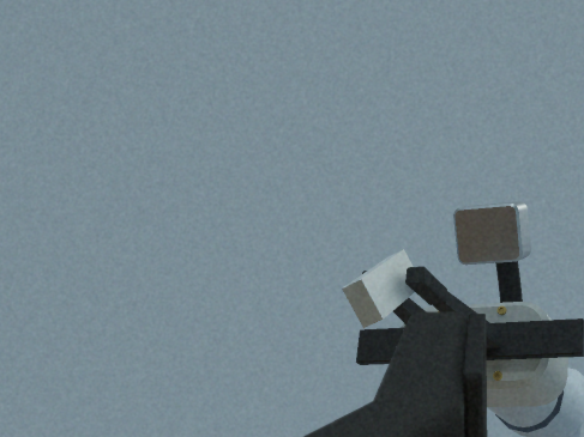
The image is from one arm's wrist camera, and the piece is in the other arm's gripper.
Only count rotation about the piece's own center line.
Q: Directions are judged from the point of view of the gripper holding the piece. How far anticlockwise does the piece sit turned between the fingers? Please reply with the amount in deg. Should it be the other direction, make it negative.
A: -20

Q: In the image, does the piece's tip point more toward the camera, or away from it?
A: Toward

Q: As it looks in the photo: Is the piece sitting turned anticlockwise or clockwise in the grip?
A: Anticlockwise

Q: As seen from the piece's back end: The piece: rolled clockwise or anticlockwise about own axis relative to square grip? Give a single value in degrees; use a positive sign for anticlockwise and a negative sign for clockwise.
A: -20

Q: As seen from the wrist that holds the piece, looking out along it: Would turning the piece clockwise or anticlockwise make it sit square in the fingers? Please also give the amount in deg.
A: 20° anticlockwise
